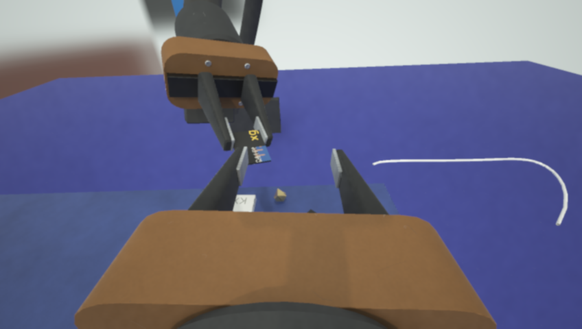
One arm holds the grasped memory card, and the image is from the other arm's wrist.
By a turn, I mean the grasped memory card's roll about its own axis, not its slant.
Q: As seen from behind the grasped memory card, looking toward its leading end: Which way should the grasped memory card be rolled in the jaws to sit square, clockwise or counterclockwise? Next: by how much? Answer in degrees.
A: 4° counterclockwise
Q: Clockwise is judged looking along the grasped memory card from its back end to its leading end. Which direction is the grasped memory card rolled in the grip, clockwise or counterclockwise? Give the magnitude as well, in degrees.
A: 4° clockwise
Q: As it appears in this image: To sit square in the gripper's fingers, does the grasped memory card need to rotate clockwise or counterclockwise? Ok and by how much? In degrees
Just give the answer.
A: 4° clockwise
